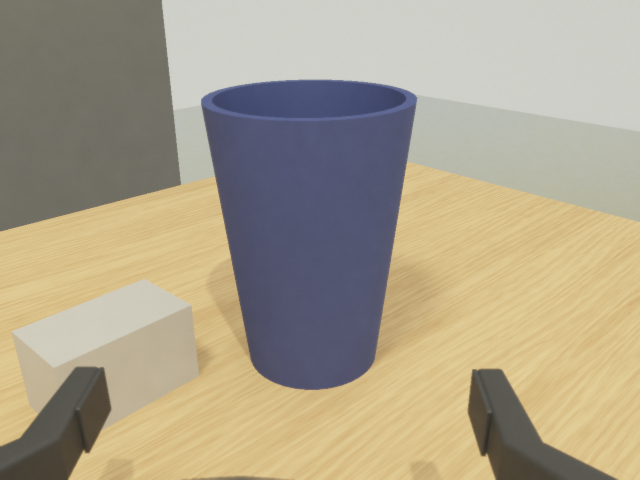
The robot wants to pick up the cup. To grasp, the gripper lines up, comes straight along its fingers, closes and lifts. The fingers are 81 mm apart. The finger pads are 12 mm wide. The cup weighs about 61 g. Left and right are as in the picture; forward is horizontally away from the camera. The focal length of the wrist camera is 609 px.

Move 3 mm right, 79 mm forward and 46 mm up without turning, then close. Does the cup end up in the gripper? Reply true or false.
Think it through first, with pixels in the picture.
Open fingertips: [177, 110] and [436, 109]
Their height above the table: 96 mm
Way in: clear.
The fingers overlap it by 25 mm from their tips.
Width at the pads: 65 mm
Once gripped, the pads press on it about 20° from head-on.
Weight: about 61 g
Center of mass: [311, 239]
The pads can hold that.
Answer: true

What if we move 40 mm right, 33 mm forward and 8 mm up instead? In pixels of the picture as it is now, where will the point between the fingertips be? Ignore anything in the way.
[442, 286]

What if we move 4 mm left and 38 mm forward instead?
[279, 304]
